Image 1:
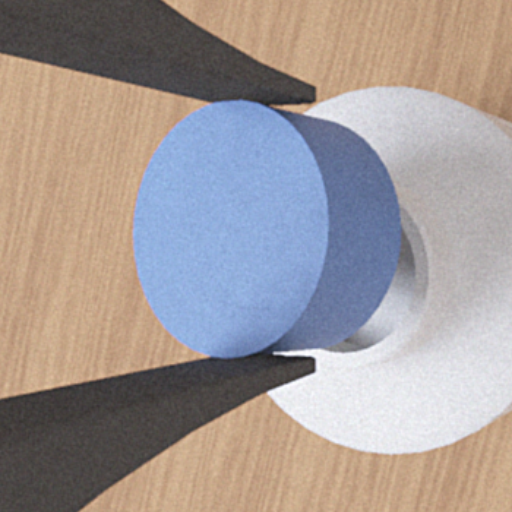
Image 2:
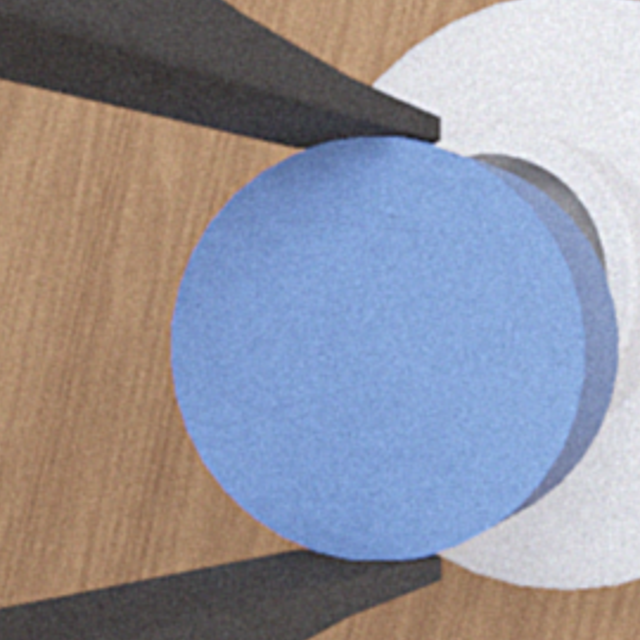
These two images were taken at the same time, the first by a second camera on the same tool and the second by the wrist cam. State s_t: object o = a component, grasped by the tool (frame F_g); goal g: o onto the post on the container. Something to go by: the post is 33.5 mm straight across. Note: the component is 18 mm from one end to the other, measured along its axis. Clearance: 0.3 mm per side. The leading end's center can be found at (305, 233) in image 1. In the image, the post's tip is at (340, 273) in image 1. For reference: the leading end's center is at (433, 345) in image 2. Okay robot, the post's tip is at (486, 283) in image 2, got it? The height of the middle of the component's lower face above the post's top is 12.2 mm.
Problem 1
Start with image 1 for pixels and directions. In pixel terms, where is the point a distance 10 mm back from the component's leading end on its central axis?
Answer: (262, 231)
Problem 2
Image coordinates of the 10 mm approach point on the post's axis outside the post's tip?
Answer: (313, 275)
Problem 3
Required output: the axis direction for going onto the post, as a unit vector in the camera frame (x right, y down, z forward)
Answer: [0.28, 0.00, 0.96]
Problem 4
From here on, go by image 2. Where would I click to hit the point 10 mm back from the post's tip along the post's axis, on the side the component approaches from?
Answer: (441, 278)
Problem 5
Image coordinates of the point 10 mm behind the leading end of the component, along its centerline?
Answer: (402, 347)
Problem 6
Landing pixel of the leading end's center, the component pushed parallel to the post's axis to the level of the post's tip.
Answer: (488, 346)
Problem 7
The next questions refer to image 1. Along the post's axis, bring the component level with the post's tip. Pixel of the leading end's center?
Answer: (339, 234)
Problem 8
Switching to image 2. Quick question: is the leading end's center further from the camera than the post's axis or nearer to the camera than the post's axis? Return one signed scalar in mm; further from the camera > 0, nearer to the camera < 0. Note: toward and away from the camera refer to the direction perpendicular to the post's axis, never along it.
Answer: -0.7
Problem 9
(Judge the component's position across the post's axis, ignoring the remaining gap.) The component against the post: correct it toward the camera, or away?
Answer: away
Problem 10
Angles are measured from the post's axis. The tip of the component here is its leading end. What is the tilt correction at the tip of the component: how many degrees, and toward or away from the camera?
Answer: 11° toward the camera
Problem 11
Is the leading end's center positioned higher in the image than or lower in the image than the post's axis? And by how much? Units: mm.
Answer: 6.6 mm lower
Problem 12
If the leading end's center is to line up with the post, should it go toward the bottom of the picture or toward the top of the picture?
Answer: up
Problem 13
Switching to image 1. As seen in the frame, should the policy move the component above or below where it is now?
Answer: Below
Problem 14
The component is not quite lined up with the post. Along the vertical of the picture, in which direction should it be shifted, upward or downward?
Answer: Downward
